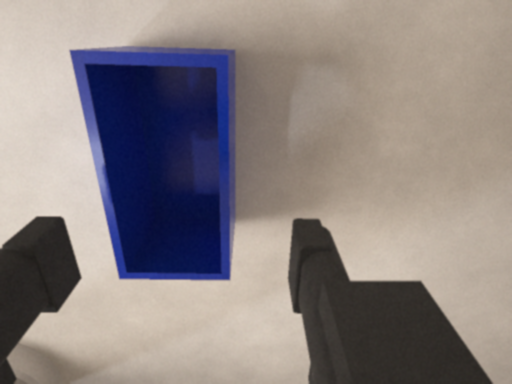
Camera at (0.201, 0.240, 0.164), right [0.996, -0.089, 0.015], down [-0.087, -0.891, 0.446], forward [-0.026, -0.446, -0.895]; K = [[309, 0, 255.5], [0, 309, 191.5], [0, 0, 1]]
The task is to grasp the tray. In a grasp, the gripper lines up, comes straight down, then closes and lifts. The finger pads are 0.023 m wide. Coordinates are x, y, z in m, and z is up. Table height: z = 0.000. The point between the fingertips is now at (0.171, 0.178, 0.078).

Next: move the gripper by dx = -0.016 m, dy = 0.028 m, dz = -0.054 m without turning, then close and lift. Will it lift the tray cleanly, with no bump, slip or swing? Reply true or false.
true
